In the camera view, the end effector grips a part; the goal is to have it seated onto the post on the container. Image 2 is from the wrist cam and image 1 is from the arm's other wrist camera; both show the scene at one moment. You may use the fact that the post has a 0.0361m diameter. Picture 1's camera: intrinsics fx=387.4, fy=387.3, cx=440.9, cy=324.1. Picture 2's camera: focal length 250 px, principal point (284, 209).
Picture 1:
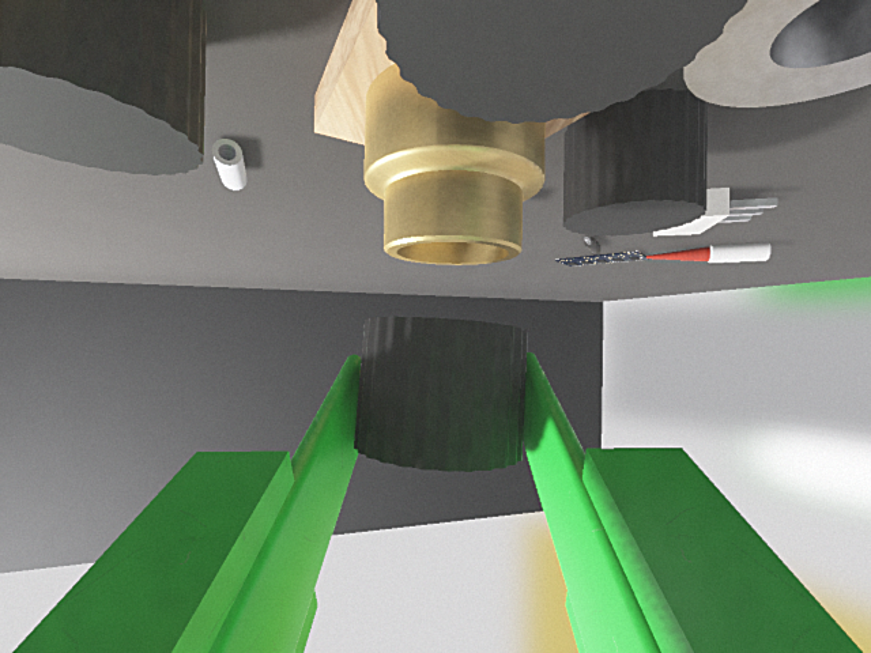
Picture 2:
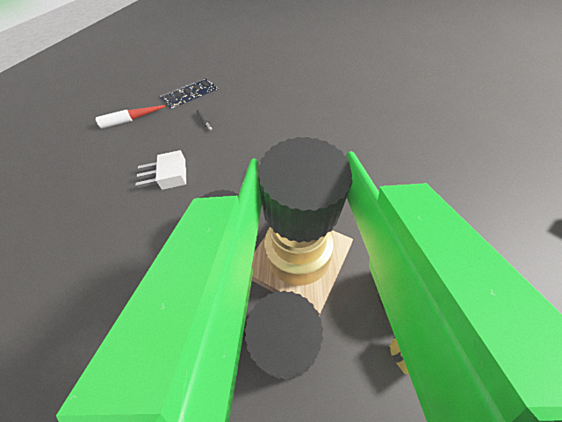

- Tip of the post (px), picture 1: (452, 254)
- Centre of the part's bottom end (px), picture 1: (445, 327)
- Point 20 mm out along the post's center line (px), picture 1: (451, 329)
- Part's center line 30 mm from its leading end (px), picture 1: (438, 443)
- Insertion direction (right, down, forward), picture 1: [0.02, -1.00, 0.01]
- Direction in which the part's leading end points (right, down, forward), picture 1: [0.07, -0.99, 0.10]
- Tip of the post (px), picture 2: (298, 226)
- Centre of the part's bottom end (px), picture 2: (301, 207)
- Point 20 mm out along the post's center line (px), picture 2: (298, 206)
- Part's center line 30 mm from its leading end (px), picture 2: (305, 171)
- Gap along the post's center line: 19 mm
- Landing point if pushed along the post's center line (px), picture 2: (301, 226)
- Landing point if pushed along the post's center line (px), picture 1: (447, 254)

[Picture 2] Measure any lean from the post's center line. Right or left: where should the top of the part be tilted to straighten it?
left

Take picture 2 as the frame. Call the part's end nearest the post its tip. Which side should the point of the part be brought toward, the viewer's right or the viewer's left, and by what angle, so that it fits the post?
The viewer's right, 3°

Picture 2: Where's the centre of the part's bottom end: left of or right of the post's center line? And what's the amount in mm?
Right, 1 mm

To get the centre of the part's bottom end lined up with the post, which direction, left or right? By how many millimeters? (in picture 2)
Left, 1 mm

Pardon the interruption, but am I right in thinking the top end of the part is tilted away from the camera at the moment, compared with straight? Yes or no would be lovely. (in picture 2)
No

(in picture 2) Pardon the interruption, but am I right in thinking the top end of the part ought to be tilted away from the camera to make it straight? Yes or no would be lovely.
Yes
